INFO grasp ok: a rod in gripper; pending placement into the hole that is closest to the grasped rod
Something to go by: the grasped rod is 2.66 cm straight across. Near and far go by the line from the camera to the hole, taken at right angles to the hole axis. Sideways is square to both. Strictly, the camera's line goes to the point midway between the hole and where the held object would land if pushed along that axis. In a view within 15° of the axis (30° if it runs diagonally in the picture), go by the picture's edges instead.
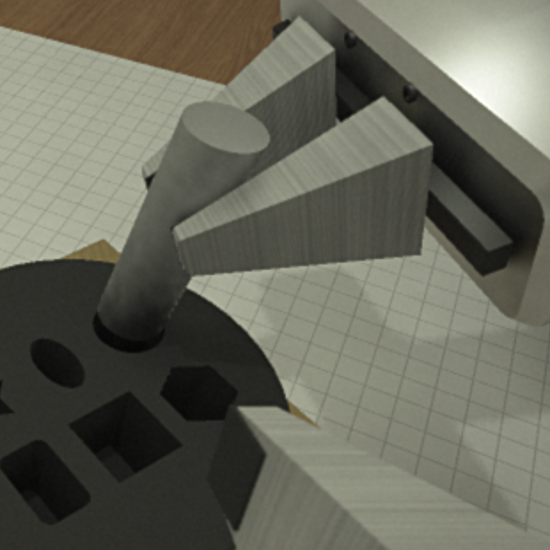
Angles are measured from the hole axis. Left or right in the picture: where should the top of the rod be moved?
Left
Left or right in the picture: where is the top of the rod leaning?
Right
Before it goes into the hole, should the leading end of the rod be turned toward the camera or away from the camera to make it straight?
away
